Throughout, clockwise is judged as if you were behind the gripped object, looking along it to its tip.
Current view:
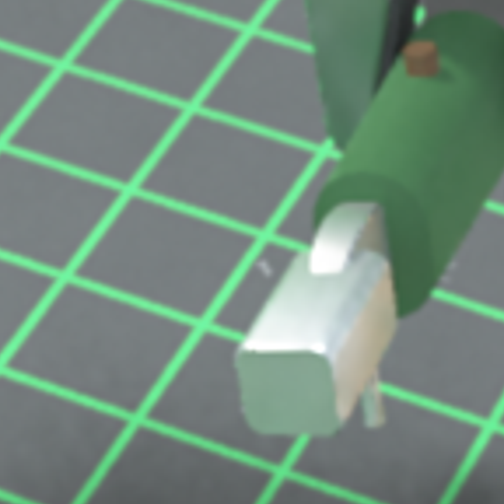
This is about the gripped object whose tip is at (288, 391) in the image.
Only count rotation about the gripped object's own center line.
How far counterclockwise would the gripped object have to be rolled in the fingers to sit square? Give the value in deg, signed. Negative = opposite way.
15
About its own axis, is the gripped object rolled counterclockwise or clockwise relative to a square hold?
clockwise
